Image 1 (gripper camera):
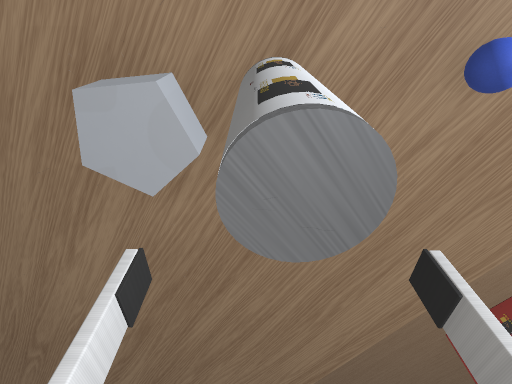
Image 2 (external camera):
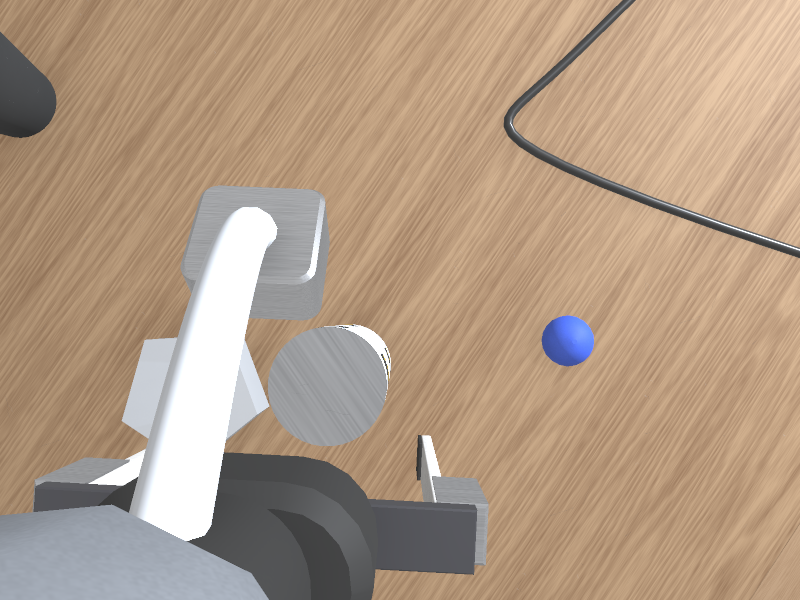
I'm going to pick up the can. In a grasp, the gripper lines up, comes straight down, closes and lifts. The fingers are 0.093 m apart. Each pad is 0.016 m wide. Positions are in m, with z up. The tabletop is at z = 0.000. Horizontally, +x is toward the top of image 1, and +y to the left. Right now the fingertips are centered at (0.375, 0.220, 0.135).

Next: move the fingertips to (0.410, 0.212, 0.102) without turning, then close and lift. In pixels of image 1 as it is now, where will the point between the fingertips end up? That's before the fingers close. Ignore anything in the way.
(300, 136)

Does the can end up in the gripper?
Yes.

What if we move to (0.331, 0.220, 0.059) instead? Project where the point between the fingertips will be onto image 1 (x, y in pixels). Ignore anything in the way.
(269, 225)

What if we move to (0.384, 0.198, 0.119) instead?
(336, 217)

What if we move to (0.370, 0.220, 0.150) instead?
(285, 314)

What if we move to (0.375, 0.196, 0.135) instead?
(350, 264)
